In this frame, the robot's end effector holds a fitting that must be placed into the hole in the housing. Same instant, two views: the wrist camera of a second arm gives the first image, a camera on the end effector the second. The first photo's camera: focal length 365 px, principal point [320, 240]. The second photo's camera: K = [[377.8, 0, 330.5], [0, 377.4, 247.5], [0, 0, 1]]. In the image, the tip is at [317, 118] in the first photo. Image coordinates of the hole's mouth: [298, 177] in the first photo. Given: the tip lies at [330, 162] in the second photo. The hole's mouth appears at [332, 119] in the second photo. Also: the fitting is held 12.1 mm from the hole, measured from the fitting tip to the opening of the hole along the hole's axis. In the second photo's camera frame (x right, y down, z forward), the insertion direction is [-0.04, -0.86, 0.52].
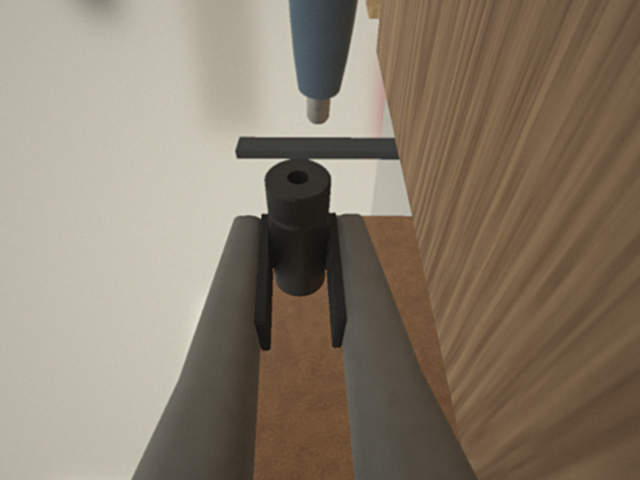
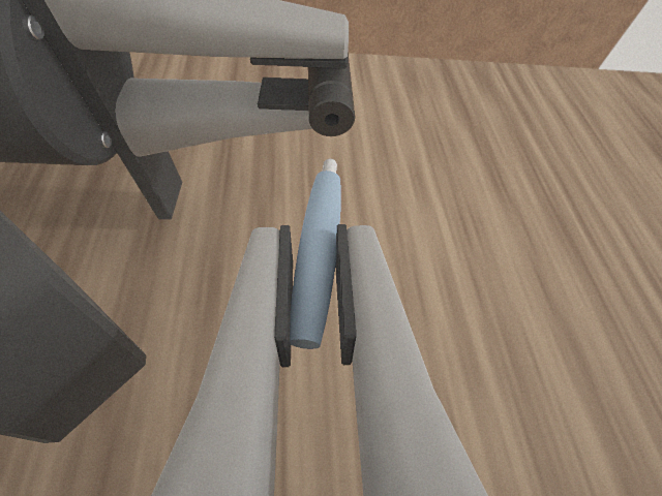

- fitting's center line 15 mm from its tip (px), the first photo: [322, 15]
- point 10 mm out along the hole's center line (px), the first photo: [296, 127]
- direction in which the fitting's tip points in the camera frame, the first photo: [-0.04, 0.55, 0.84]
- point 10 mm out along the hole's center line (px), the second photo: [333, 147]
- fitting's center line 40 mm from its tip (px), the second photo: [309, 311]
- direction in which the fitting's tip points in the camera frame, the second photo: [0.10, -0.85, 0.51]
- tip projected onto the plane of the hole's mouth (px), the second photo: [328, 129]
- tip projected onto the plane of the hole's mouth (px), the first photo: [316, 180]

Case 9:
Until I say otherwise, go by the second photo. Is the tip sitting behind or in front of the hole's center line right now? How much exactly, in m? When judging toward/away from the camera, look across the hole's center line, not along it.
behind, 0.0032 m

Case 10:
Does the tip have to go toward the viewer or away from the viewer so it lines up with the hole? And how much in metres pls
toward, 0.0032 m

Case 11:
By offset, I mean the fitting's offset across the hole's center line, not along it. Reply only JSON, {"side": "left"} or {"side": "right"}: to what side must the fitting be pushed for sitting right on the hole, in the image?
{"side": "right"}

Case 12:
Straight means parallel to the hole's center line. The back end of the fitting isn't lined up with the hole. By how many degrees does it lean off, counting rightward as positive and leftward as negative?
-8°
